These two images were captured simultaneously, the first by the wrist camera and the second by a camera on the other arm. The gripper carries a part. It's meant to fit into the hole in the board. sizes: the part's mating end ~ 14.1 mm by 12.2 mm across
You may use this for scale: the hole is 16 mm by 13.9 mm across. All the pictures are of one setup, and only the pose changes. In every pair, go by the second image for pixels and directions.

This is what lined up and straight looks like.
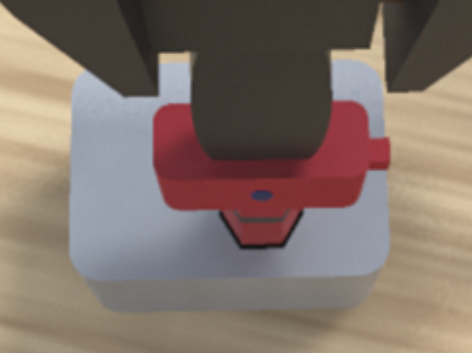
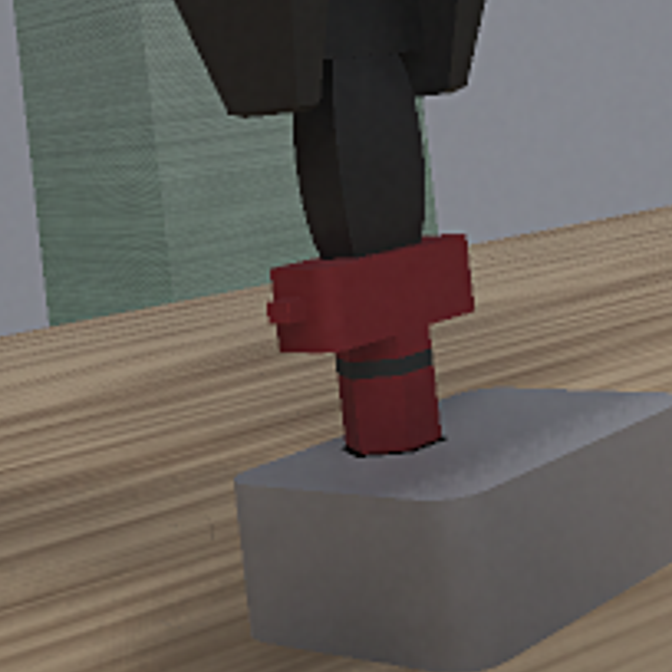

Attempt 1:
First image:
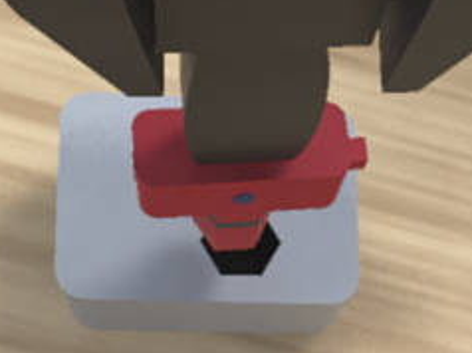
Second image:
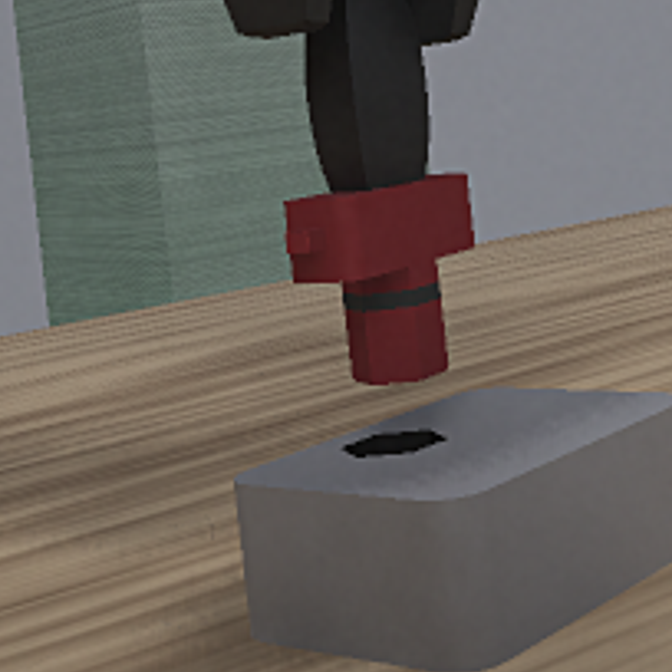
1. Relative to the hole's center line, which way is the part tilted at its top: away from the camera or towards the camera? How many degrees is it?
0 degrees
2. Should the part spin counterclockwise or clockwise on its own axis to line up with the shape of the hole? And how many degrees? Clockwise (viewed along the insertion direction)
Clockwise, 6 degrees
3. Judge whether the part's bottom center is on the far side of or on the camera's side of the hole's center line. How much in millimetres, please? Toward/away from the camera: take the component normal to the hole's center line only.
Far side, 1.5 mm
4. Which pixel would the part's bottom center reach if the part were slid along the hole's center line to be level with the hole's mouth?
(408,439)

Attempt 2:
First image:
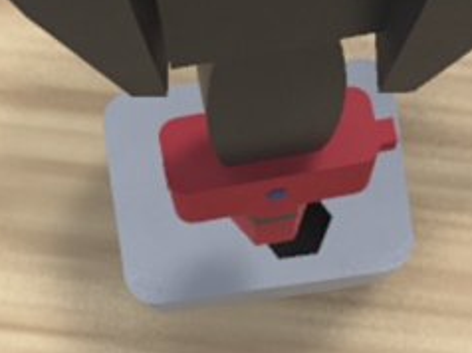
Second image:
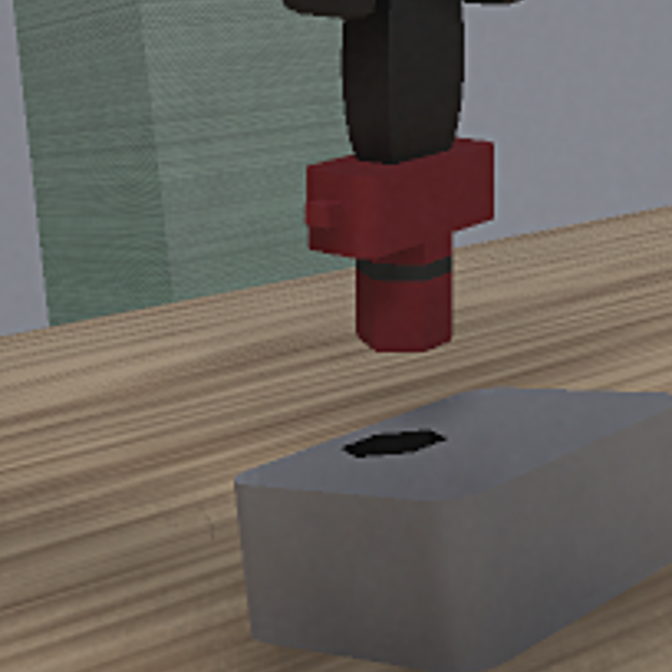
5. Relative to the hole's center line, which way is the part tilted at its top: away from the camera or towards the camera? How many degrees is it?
Towards, 9 degrees
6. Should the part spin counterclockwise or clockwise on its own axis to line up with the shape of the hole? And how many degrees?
Clockwise, 3 degrees
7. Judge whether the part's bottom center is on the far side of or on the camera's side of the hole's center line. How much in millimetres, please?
Far side, 4.0 mm
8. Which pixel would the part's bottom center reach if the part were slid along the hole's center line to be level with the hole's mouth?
(415,434)

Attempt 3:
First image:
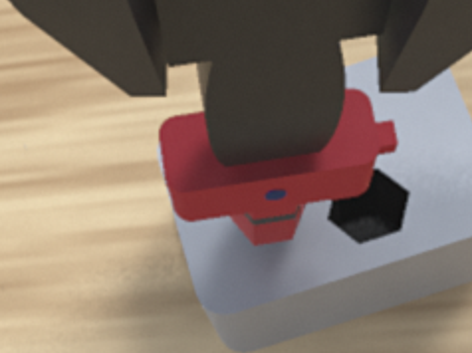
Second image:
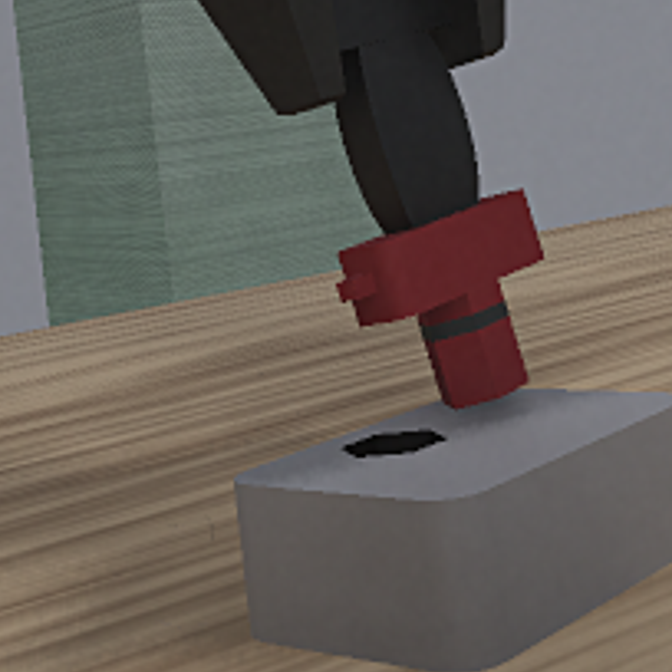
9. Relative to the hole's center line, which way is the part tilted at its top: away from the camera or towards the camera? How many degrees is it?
Away, 1 degree
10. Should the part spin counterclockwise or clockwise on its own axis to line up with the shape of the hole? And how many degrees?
Counterclockwise, 7 degrees
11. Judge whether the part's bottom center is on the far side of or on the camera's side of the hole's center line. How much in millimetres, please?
Far side, 11.6 mm
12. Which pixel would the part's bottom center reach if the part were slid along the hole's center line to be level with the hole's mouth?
(488,414)

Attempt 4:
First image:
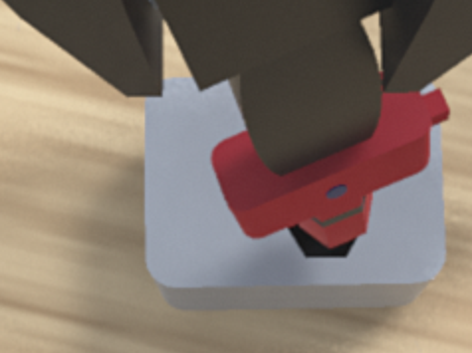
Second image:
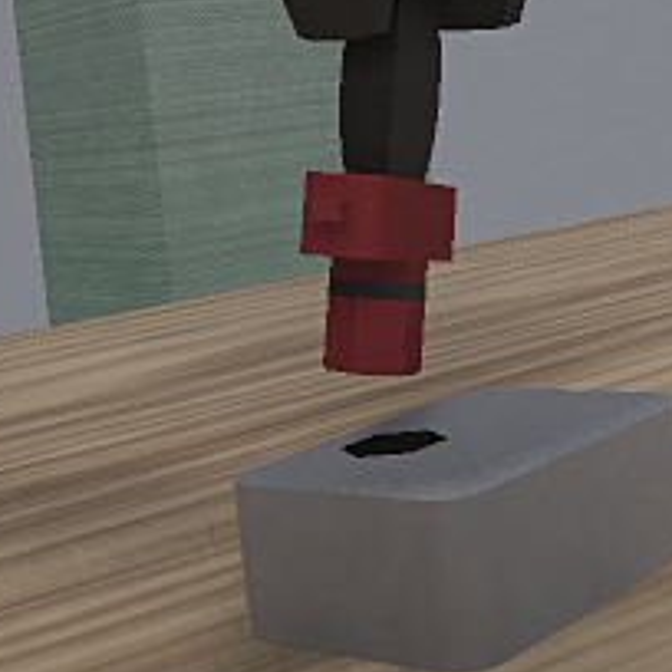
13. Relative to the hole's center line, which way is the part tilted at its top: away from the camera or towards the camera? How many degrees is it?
Away, 5 degrees
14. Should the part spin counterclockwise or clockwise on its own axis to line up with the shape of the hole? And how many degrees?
Clockwise, 19 degrees
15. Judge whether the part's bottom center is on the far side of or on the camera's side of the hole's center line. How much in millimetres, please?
Far side, 0.2 mm
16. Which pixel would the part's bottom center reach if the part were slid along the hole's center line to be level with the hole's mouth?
(380,444)
